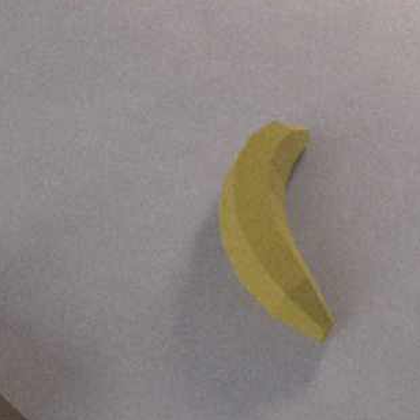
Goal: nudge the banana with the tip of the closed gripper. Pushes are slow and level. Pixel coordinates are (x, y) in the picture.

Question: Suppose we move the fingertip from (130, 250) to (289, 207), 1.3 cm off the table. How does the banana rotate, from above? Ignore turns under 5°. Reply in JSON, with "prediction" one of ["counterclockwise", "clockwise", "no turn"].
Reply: {"prediction": "counterclockwise"}
